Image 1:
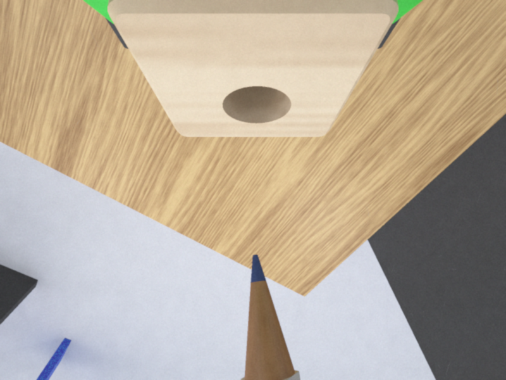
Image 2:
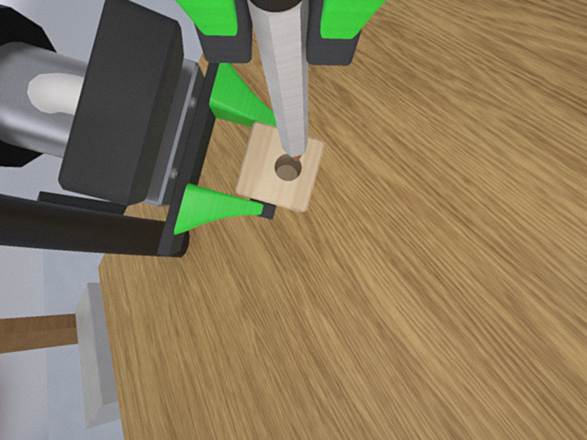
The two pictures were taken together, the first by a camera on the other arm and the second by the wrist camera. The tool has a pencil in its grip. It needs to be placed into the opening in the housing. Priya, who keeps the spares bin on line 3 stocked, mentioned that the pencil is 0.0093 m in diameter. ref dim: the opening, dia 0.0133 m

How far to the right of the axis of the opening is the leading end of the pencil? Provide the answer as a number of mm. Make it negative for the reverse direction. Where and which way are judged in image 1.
-0.4
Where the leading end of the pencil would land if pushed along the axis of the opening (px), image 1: [254, 114]

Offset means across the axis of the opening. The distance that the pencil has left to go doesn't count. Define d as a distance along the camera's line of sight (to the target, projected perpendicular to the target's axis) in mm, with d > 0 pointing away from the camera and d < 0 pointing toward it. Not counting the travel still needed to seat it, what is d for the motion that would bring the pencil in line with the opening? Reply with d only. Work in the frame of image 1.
-2.9
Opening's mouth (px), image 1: [256, 106]
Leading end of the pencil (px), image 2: [296, 161]
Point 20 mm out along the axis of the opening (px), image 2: [289, 161]
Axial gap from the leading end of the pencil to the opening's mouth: 28.0 mm
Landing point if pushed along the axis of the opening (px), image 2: [293, 169]
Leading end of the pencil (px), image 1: [255, 255]
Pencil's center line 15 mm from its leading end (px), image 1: [266, 349]

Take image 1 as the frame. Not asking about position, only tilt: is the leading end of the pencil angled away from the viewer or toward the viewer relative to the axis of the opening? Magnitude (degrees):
Away, 7°

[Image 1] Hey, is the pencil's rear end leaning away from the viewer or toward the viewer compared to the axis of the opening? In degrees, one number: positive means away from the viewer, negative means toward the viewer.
-7
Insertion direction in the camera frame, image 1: [0.00, -0.97, 0.25]
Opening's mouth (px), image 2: [288, 167]
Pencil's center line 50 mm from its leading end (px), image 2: [290, 100]

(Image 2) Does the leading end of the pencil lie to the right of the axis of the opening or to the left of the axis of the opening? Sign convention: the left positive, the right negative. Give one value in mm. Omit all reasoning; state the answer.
-2.7

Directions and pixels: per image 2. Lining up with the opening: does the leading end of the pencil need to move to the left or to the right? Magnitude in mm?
Left, 2.7 mm
